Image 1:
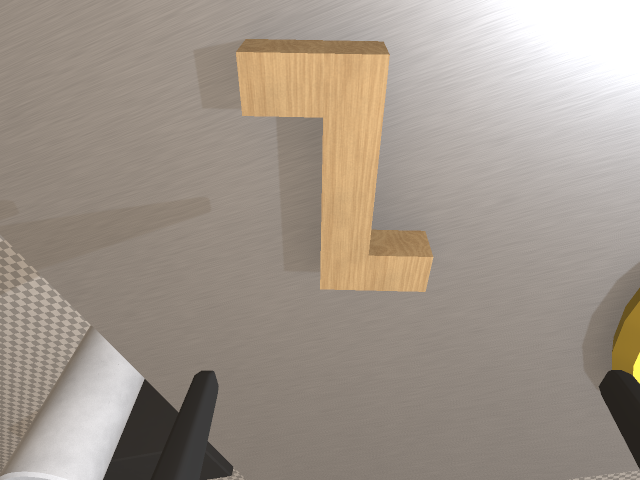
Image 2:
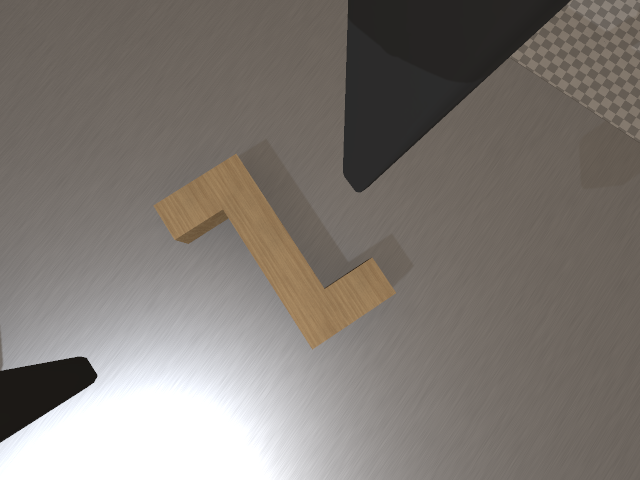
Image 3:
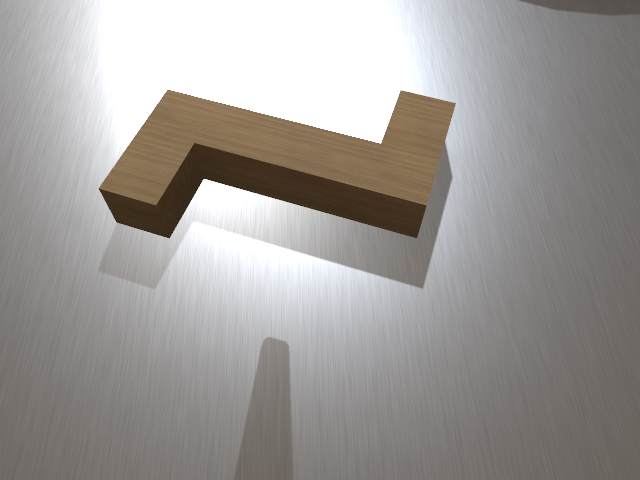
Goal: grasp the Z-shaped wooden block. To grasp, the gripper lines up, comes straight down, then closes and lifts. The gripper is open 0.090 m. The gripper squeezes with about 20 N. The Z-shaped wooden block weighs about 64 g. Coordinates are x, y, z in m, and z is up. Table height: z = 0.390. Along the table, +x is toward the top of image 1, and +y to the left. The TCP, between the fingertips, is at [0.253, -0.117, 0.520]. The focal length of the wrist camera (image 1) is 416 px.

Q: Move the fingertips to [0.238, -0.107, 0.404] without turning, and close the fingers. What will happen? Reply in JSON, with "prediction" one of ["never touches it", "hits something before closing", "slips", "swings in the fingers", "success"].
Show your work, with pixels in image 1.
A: Open fingertips: [253, 188] and [441, 185]
Their height above the table: 0.014 m
Way in: clear.
The fingers overlap it by 0.009 m from their tips.
Width at the pads: 0.024 m
Once gripped, the pads press on it head-on.
Weight: about 64 g
Center of mass: [347, 182], 0.001 m horizontally from the middle of where it's gripped
The pads can hold that.
Answer: {"prediction": "success"}

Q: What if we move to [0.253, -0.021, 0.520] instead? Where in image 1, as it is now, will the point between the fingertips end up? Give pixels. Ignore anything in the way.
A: [1, 371]
